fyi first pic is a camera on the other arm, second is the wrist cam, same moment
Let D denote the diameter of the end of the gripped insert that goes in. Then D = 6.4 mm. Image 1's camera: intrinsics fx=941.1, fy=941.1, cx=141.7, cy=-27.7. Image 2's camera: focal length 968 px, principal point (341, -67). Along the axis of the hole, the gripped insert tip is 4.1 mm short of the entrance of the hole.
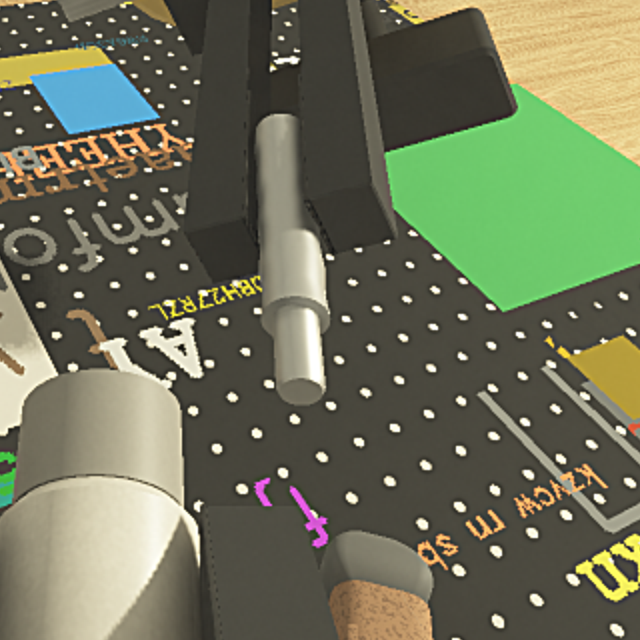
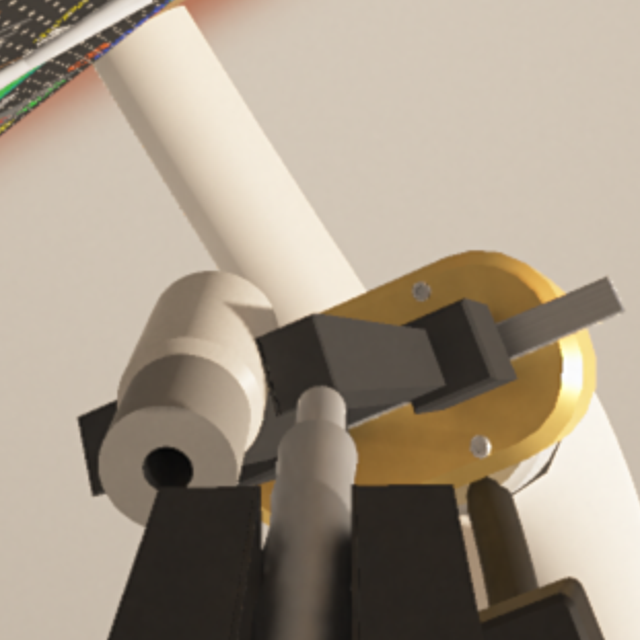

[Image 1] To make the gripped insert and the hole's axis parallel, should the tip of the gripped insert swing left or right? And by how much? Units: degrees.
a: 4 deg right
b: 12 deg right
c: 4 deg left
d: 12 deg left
a
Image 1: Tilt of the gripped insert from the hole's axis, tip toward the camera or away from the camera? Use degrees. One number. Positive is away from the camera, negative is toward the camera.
-4
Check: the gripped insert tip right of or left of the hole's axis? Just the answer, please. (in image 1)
right
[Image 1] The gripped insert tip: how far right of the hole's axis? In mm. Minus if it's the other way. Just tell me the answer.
+25.4
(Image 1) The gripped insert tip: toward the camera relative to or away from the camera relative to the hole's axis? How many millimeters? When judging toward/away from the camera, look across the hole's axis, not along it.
away, 3.8 mm
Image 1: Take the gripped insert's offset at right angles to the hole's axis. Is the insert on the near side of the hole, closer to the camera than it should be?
No
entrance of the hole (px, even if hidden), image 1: (101, 413)
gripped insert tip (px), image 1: (301, 392)
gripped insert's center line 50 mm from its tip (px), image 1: (281, 134)
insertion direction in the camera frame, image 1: [0.00, 0.58, -0.81]
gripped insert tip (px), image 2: (321, 406)
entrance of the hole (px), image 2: (167, 469)
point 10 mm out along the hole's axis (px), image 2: (149, 523)
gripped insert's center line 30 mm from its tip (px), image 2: (307, 567)
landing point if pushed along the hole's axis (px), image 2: (323, 387)
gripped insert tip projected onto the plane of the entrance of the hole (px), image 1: (305, 422)
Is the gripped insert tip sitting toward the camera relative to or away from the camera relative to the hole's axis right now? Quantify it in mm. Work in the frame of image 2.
toward, 18.0 mm
